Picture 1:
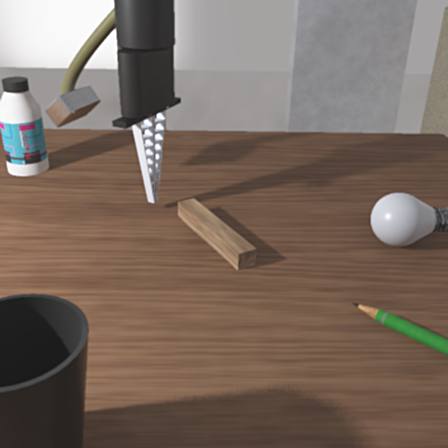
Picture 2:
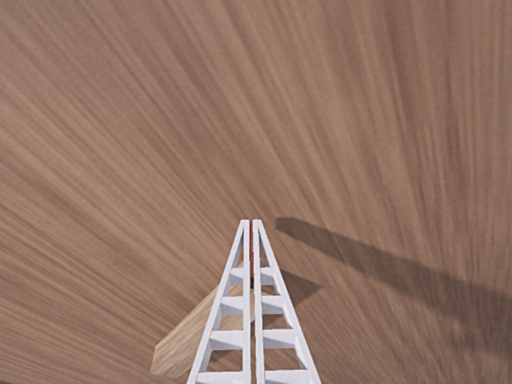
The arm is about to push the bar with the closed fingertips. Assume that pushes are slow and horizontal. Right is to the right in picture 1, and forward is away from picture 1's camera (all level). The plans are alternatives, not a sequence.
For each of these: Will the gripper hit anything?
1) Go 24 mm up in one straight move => No.
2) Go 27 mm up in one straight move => No.
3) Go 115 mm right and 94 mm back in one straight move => Yes.
